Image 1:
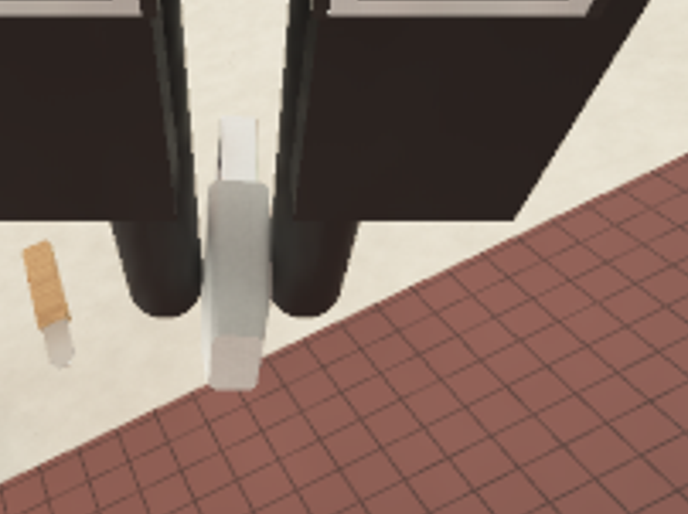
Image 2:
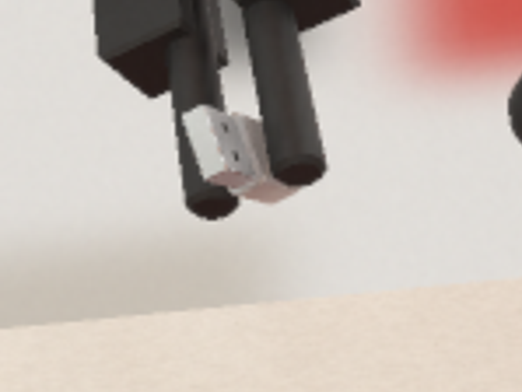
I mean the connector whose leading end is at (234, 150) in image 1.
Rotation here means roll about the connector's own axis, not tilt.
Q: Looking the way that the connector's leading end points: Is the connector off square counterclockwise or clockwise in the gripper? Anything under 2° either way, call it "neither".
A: clockwise

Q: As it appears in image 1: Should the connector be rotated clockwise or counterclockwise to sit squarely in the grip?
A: counterclockwise

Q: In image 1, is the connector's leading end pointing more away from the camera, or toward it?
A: away
